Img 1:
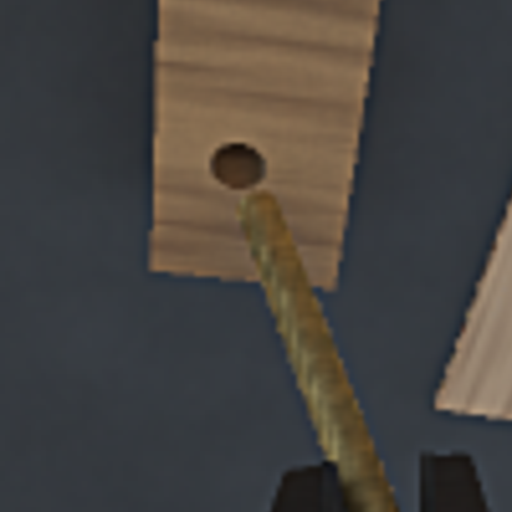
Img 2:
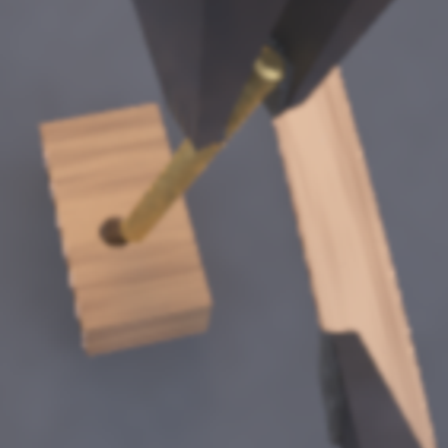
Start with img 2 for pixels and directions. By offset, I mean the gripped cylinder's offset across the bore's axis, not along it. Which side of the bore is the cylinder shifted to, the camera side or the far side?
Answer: The camera side, 2.0 mm.
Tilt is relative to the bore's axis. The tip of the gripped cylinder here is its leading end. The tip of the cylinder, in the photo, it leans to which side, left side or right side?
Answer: left
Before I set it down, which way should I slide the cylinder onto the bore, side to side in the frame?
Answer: Left
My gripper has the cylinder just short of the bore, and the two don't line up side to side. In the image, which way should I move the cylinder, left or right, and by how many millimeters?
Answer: Left, 3.0 mm
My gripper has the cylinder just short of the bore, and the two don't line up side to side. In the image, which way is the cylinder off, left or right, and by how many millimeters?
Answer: Right, 3.0 mm
